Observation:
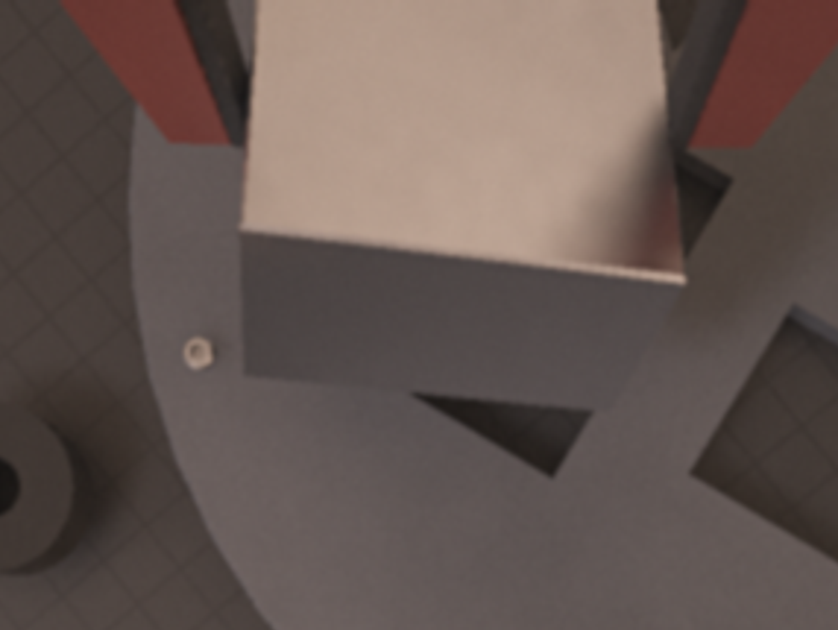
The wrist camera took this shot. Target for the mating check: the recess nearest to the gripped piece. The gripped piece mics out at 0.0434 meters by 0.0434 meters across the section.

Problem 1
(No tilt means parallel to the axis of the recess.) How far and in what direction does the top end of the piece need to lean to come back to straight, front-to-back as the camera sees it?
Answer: 19° toward the camera
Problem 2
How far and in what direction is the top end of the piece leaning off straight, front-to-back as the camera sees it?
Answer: 19° away from the camera
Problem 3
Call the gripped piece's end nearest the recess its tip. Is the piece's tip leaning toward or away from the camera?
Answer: It's leaning toward the camera.
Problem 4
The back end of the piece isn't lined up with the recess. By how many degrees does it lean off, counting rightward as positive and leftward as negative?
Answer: +13°
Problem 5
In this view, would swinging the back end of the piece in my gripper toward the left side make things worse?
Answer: No
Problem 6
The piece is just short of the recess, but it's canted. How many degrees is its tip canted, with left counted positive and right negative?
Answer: +13°
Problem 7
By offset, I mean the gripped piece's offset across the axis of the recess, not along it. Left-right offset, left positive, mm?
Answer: 8 mm
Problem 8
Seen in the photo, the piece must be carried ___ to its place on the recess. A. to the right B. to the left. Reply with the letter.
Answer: A
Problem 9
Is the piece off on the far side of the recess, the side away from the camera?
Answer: No
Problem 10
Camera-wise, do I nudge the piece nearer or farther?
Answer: farther
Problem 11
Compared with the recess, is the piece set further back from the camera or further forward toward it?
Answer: Further forward
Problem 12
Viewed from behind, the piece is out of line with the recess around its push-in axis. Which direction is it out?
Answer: Counterclockwise
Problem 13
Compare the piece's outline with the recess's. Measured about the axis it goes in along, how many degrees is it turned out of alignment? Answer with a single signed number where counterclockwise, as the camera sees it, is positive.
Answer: +30 degrees
